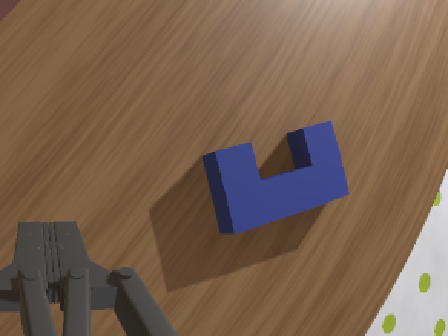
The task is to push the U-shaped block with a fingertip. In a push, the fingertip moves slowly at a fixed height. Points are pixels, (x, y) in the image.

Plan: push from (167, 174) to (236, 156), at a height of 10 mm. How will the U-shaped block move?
It slides, and turns clockwise by about 5° (seen from above).
